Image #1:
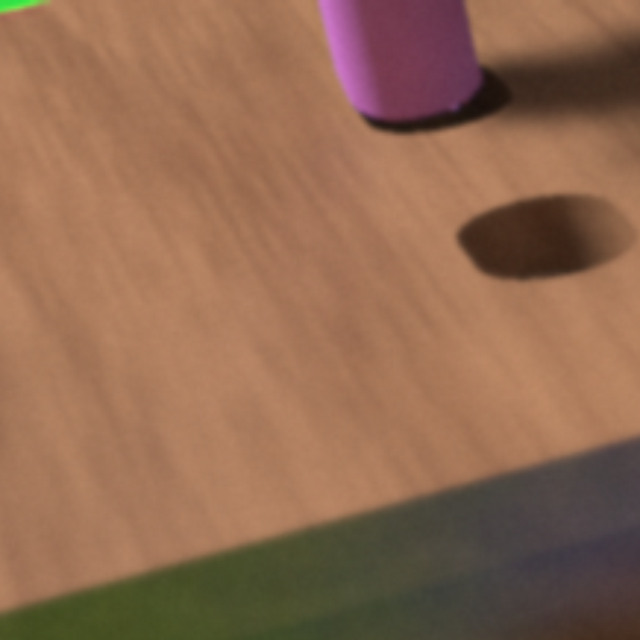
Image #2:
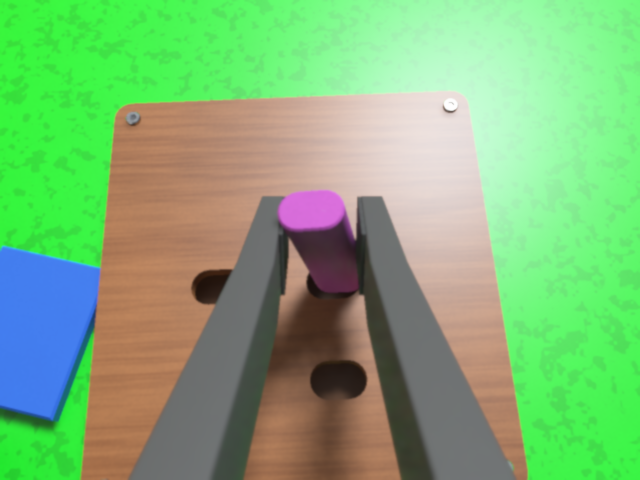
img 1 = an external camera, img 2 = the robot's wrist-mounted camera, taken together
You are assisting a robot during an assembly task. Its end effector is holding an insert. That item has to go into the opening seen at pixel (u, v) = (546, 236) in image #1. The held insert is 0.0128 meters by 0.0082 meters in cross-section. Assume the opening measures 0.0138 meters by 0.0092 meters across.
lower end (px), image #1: (409,75)
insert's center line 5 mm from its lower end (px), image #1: (392,4)
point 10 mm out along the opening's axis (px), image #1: (509,66)
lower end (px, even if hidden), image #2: (340,276)
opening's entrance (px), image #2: (218,286)
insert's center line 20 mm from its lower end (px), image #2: (327,248)
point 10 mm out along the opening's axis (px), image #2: (211,274)
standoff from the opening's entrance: 1 mm
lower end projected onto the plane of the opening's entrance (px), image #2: (340,278)
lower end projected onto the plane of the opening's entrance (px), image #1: (413,93)
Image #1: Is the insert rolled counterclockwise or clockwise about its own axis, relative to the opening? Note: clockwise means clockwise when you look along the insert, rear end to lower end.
clockwise
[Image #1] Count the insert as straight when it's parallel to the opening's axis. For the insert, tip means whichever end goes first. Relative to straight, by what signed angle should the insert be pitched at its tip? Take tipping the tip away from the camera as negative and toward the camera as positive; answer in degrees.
+10°
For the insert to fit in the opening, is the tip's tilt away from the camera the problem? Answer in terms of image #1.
Yes
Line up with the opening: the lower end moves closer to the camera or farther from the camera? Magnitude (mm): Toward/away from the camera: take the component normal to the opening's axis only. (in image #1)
30 mm closer
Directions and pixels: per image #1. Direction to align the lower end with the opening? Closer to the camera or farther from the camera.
closer
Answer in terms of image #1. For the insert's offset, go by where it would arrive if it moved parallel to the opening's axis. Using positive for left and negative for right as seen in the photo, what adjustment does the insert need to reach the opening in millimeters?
-6 mm
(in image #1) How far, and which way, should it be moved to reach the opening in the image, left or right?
6 mm right
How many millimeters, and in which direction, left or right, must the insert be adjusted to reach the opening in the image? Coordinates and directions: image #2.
30 mm, left
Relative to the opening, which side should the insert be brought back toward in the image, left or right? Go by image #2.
Left
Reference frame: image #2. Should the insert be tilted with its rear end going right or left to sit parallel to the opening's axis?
right
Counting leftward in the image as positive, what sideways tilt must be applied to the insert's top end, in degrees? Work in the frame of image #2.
-9°
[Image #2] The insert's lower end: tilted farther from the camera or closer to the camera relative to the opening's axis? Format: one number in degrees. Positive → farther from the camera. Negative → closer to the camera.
-3
